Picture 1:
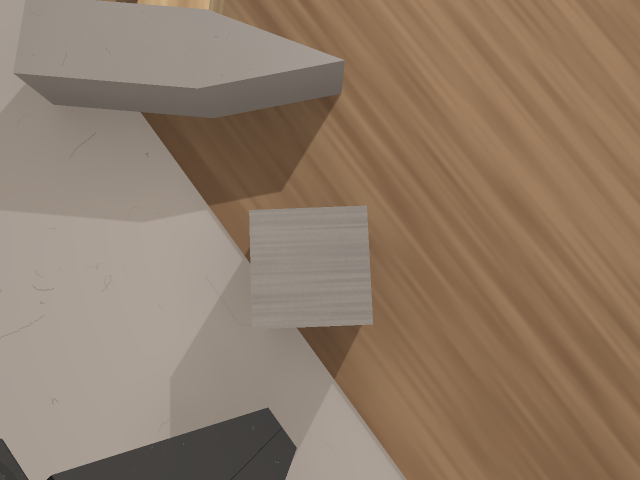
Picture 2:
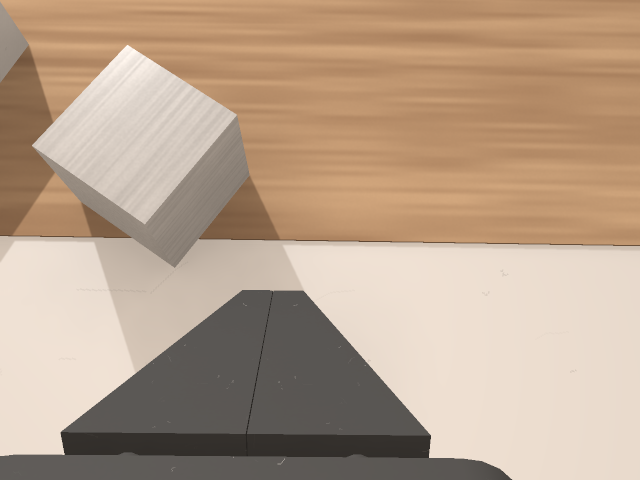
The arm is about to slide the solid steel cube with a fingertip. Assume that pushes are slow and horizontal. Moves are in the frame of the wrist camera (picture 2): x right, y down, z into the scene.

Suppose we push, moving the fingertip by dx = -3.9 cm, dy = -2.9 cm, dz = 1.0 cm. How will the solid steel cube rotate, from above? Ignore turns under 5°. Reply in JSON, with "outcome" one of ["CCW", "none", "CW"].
{"outcome": "CW"}
